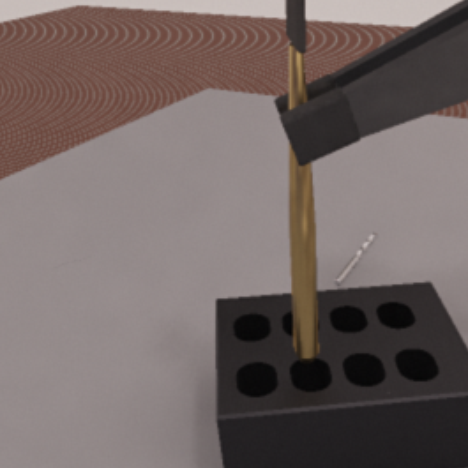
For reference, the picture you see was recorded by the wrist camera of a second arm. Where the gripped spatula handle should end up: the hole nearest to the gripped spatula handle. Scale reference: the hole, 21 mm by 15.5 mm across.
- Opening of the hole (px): [310, 374]
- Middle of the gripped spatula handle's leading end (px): [306, 356]
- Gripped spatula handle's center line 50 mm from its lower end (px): [302, 231]
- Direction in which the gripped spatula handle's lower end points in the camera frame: [0.03, 0.82, 0.57]
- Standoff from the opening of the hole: 6.7 mm
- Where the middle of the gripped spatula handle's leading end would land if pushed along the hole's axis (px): [306, 371]

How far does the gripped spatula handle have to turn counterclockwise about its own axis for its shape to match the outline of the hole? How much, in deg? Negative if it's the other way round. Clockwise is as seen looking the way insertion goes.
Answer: 0

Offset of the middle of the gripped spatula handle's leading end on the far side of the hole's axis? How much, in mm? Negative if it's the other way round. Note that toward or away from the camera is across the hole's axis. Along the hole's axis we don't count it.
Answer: +1.9

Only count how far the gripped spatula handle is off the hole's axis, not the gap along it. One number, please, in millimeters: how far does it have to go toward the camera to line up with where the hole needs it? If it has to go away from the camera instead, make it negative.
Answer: +1.9 mm

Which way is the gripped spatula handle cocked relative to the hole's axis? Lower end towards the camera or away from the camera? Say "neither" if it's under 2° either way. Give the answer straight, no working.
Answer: Towards

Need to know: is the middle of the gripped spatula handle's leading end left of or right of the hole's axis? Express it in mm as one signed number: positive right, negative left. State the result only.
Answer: -1.4
